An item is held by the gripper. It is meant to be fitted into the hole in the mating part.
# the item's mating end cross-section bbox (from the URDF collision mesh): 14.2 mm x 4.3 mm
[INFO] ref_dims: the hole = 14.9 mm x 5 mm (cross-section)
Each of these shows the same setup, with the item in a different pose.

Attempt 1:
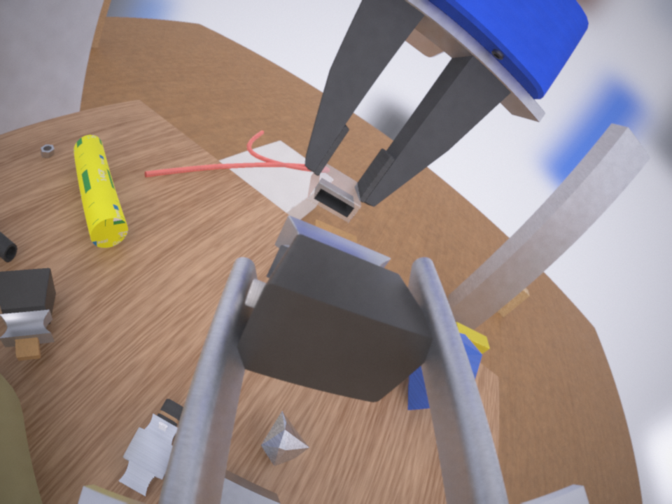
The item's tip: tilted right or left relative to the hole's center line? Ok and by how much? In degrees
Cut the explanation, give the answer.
0.0°
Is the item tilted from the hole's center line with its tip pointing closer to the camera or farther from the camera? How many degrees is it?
0.0°
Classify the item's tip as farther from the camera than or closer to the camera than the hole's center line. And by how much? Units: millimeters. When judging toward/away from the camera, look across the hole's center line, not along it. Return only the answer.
0.1 mm closer
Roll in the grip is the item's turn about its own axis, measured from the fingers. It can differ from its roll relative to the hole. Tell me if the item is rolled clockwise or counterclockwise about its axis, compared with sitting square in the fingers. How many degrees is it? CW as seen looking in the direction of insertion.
26.4° clockwise
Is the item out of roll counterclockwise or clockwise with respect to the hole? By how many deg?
6.6° counterclockwise
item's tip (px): (333, 232)
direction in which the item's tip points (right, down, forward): [0.00, -0.58, 0.82]

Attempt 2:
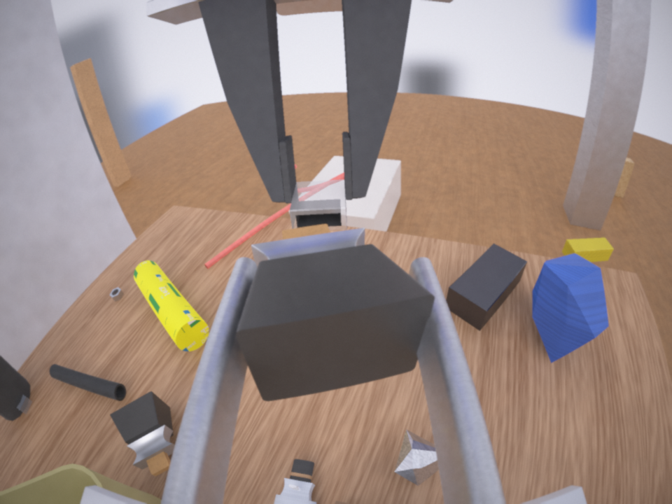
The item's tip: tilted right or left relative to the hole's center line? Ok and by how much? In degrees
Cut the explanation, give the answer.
12.8° left
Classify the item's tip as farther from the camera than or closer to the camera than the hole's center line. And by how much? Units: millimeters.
1.0 mm farther
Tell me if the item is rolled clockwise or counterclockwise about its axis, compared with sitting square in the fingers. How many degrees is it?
1.6° counterclockwise
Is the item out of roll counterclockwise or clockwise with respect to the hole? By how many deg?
1.4° clockwise
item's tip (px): (304, 232)
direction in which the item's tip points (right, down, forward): [-0.22, -0.58, 0.78]

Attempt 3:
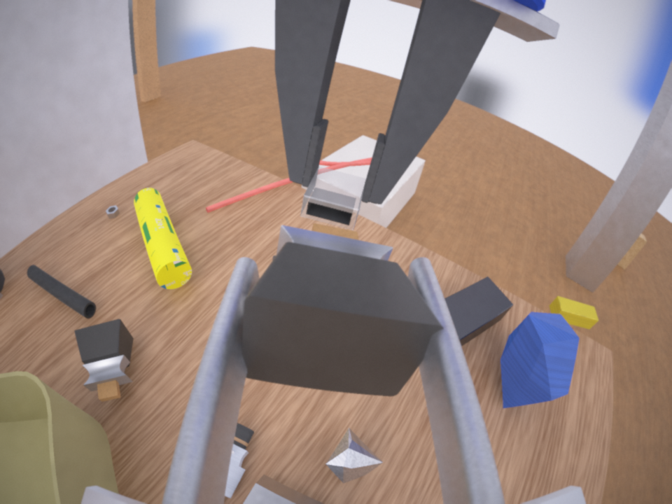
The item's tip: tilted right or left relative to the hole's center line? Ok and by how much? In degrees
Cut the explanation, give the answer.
8.6° left
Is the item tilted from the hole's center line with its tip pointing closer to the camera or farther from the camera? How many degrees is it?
6.0° farther
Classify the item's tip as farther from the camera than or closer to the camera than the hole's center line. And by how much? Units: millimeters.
2.1 mm farther
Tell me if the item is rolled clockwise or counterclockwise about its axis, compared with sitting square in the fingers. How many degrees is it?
13.2° clockwise
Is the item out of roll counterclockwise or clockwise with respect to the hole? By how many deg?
1.5° clockwise
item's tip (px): (334, 232)
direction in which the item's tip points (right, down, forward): [0.00, -0.58, 0.82]

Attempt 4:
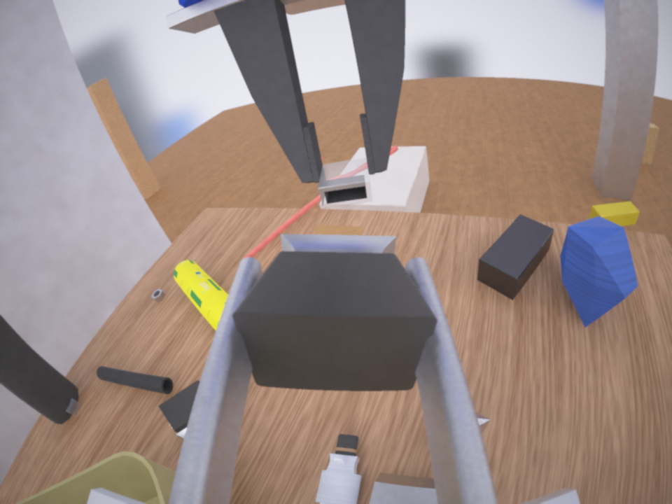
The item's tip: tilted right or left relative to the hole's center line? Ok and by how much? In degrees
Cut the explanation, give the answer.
0.4° left
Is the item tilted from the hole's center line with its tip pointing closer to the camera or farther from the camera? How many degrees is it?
0.3° closer
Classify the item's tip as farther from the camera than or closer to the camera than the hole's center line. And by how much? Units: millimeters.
3.3 mm farther
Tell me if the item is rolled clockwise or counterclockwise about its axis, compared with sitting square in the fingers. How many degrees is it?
0.0°
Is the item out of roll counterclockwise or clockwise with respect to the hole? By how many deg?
10.6° clockwise
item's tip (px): (338, 231)
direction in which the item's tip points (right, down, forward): [0.03, -0.60, 0.80]

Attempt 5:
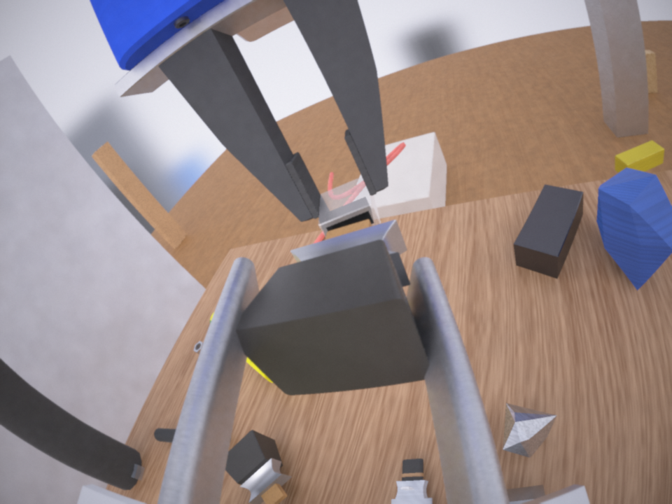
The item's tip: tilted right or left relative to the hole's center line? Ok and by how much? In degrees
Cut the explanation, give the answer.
7.1° right
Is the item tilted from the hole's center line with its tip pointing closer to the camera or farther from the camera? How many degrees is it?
1.6° closer
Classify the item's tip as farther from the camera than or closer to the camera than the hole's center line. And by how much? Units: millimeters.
0.1 mm closer
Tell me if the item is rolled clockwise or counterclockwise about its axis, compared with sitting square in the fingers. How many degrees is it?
23.8° counterclockwise
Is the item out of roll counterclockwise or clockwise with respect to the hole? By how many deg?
1.4° clockwise
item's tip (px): (350, 230)
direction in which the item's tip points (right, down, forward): [0.12, -0.60, 0.79]
